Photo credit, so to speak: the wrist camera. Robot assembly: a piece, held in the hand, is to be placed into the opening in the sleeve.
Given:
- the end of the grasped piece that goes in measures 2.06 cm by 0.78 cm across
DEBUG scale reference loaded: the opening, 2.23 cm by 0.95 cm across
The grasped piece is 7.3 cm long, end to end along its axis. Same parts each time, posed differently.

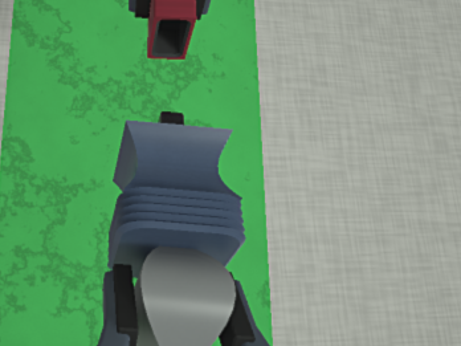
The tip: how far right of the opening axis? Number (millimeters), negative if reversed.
-1.6

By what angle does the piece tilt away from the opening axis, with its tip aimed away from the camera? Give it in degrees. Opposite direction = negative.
11

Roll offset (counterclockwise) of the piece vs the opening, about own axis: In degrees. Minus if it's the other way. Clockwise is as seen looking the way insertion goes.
-4
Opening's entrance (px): (170, 39)

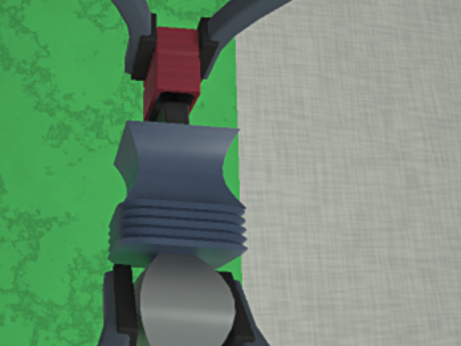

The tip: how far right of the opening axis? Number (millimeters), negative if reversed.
0.0

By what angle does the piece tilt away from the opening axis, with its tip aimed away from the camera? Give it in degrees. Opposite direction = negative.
0

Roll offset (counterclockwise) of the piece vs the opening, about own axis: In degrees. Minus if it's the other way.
0
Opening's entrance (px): (170, 109)

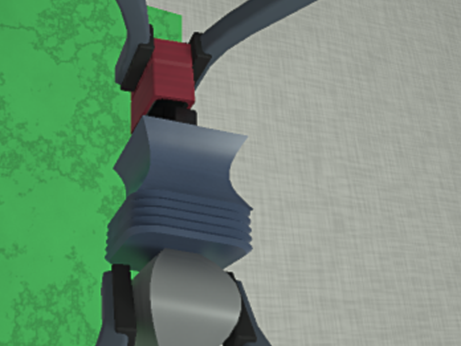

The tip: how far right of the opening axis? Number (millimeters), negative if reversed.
4.6

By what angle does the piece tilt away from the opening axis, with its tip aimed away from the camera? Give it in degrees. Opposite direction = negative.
1

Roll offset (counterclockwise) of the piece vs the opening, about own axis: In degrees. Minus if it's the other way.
1
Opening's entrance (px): (161, 118)

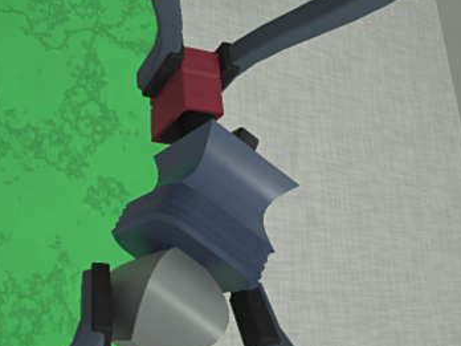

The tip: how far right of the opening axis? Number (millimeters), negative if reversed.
14.7

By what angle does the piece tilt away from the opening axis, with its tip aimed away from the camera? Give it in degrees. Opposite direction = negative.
12

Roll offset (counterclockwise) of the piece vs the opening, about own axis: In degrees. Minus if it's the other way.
-6
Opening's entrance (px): (185, 128)

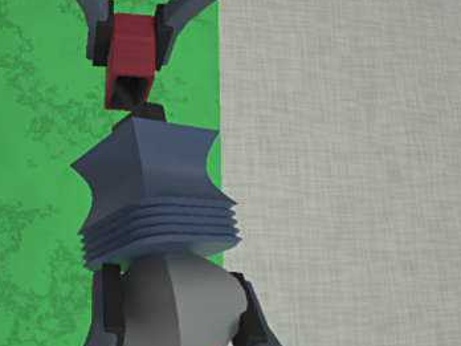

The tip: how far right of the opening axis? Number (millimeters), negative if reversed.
2.9

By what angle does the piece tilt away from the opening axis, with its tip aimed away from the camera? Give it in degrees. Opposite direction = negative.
0

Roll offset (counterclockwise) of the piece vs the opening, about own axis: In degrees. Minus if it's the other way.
-26
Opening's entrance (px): (127, 93)

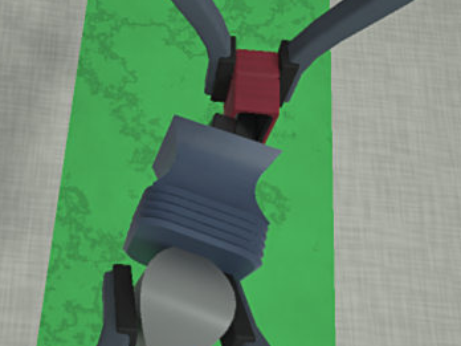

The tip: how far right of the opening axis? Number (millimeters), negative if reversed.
-9.8

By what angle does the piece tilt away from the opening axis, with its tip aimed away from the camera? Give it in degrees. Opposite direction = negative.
6

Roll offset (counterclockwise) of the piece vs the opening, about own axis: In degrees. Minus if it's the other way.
-8
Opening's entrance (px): (248, 130)
